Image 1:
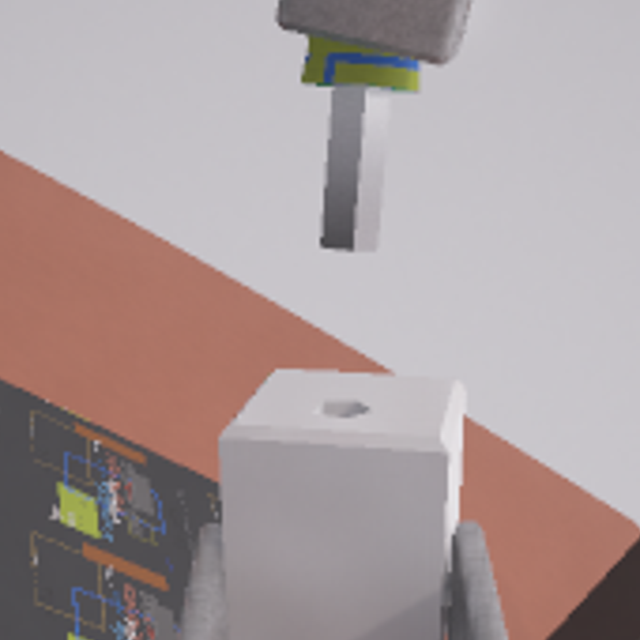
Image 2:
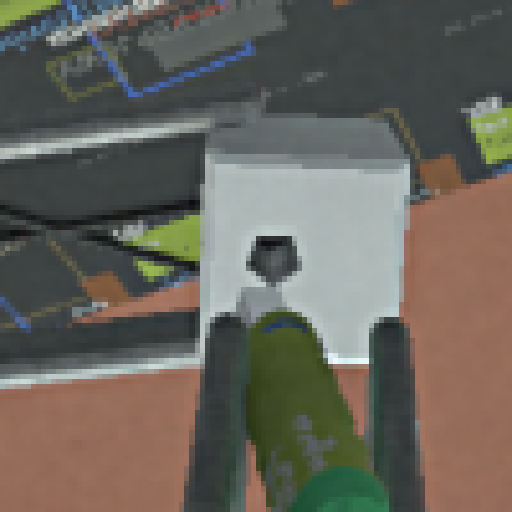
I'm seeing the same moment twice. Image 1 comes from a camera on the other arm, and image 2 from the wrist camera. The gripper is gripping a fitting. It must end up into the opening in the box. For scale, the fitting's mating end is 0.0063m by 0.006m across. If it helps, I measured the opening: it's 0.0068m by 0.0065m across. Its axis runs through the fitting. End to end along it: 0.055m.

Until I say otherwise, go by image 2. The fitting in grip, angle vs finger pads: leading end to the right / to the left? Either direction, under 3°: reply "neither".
left

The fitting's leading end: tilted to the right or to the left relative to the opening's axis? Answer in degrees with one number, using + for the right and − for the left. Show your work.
Leading end at (259, 310)
30 mm back along its center line: (298, 425)
If it were straight, that would be at (264, 407)
The difference has a component of 34.4 px to the right
At about 11.44 px/mm, that's 34.4 / 11.44 = 3.0 mm
Its back end leans asin(3.0 / 30) = 6° that way, so its leading end points to the left
=> -6

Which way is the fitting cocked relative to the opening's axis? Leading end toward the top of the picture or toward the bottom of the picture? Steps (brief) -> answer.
Leading end at (259, 310)
30 mm back along its center line: (298, 425)
If it were straight, that would be at (264, 407)
The difference has a component of 19.4 px toward the bottom of the picture
At about 10.71 px/mm, that's 19.4 / 10.71 = 1.8 mm
Its back end leans asin(1.8 / 30) = 3° that way, so its leading end points toward the top of the picture
=> up
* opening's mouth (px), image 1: (342, 408)
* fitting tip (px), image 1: (347, 248)
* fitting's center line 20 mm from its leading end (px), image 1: (361, 66)
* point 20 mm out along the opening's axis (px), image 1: (343, 238)
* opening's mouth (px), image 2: (273, 258)
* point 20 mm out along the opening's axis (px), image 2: (278, 305)
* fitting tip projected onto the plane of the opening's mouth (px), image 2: (257, 264)
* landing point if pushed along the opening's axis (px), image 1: (346, 414)

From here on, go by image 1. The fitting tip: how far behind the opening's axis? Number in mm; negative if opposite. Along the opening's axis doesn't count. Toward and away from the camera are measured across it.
-2.1

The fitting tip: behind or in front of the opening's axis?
in front
